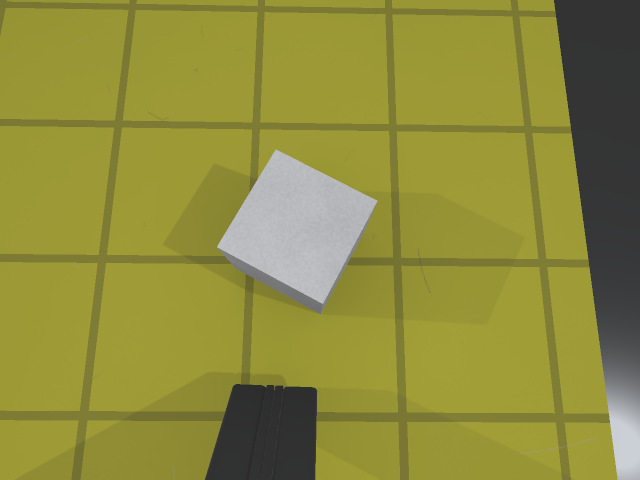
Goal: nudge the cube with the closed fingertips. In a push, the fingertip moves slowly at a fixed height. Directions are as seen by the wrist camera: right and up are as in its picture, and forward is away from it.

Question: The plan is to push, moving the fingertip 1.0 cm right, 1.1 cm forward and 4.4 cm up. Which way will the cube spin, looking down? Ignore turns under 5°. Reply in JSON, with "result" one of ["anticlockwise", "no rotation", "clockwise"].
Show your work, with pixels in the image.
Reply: The push goes from [274, 405] to [309, 252].
In the image, it goes mostly up.
The center of mass is at [299, 237]. Projected to the push's height, it's at [300, 242].
The push's line passes right of the center of mass.
Pushing up, right of the center of mass, turns it counterclockwise.
Answer: {"result": "anticlockwise"}
